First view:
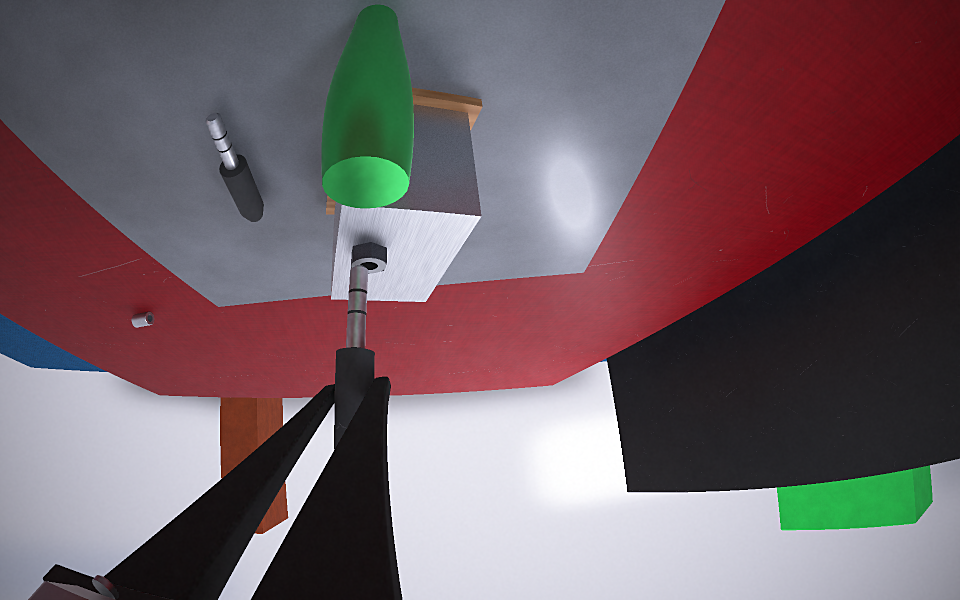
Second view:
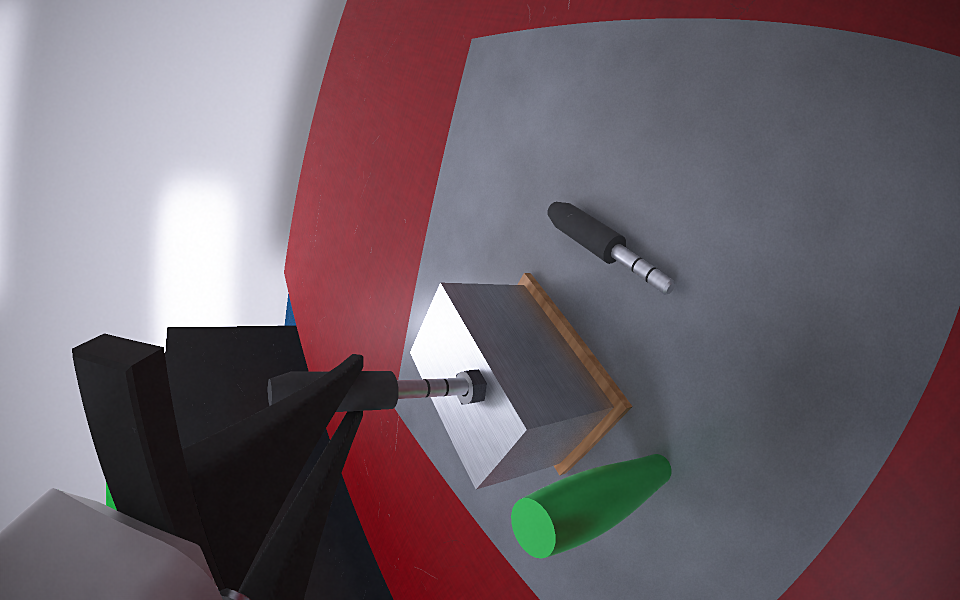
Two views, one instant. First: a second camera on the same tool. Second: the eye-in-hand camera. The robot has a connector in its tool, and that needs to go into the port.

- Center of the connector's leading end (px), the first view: [359, 267]
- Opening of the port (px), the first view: [368, 266]
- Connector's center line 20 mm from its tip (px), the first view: [356, 322]
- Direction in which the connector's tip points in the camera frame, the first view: [-0.05, -0.94, 0.35]
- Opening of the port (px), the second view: [463, 387]
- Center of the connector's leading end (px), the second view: [465, 386]
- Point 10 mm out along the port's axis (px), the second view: [440, 390]
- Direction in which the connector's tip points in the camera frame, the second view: [0.81, 0.06, 0.59]
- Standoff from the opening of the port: 1.7 mm
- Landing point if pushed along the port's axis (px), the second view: [469, 385]
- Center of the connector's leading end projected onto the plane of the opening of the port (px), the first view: [359, 263]

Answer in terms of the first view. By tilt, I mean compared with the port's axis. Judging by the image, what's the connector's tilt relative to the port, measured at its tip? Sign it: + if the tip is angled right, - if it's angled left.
3°

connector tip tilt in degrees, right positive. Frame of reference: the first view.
3

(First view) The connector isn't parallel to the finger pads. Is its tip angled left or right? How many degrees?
6° right

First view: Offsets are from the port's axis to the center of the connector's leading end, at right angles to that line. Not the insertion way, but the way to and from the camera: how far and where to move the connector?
2.0 mm farther from the camera

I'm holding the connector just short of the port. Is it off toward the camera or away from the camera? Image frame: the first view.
It's off toward the camera.

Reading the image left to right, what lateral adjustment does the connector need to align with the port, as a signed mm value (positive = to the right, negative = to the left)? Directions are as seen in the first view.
+3.3 mm

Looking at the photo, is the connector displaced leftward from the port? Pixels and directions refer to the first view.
Yes

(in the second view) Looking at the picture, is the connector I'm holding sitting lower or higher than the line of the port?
higher

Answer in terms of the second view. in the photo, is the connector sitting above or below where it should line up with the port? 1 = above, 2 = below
1

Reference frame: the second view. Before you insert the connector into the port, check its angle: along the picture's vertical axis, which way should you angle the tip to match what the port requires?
Up

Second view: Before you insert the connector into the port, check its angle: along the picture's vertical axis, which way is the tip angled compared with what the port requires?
Down
